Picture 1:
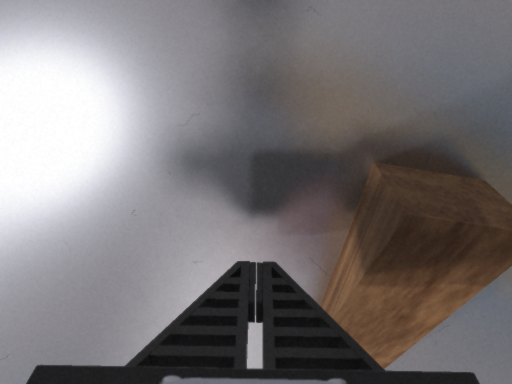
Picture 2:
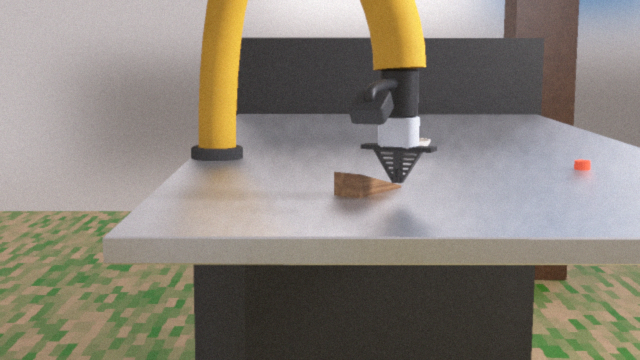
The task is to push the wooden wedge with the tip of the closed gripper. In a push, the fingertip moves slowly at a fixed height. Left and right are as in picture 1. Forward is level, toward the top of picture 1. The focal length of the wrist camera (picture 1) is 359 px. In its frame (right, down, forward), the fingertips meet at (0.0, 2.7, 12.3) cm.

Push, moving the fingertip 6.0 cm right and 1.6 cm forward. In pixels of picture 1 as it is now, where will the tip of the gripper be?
(444, 236)

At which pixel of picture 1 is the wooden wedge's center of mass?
(398, 276)

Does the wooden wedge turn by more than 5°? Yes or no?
Yes
